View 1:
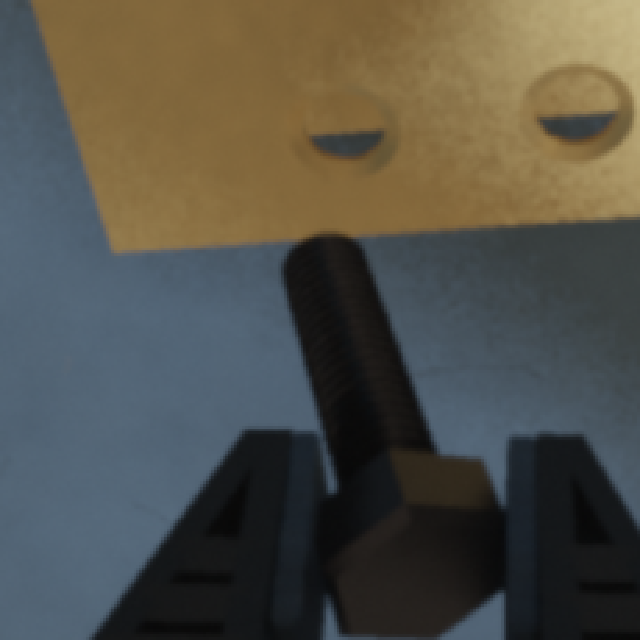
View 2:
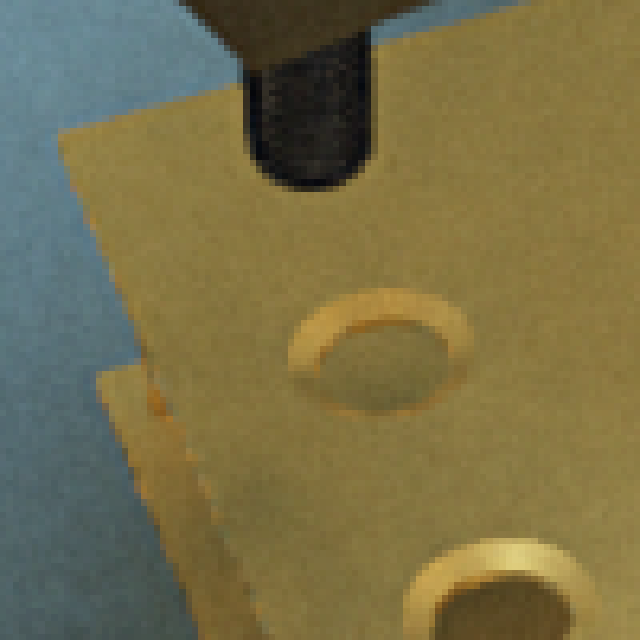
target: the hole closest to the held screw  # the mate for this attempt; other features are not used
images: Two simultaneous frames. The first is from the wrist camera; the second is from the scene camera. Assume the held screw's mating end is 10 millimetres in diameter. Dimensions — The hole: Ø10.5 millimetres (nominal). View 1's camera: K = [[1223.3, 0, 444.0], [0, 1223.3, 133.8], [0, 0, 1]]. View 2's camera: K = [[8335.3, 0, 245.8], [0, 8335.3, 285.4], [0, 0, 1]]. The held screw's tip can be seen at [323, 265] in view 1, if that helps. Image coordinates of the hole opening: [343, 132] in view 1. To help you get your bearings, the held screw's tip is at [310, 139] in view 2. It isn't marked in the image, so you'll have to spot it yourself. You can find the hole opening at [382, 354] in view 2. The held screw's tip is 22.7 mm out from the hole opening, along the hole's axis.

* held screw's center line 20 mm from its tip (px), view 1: [361, 385]
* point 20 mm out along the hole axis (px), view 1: [325, 228]
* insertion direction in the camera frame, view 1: [0.03, -0.54, 0.84]
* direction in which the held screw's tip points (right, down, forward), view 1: [-0.27, -0.50, 0.82]
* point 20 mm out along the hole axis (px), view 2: [356, 158]
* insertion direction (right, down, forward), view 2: [0.11, 0.73, 0.67]
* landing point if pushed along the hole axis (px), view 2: [340, 361]
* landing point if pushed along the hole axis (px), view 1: [343, 153]

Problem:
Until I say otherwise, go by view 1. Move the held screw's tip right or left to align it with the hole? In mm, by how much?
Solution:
1 mm left

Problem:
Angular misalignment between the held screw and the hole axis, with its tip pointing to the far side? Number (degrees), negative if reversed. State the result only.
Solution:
+5

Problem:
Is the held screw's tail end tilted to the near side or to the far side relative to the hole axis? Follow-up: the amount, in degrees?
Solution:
5° to the near side

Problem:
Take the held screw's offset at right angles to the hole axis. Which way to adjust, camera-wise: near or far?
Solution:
Near.

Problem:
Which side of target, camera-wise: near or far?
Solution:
Far.

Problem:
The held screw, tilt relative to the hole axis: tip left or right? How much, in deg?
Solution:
17° left

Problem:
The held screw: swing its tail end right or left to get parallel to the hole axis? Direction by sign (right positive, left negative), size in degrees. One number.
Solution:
-17
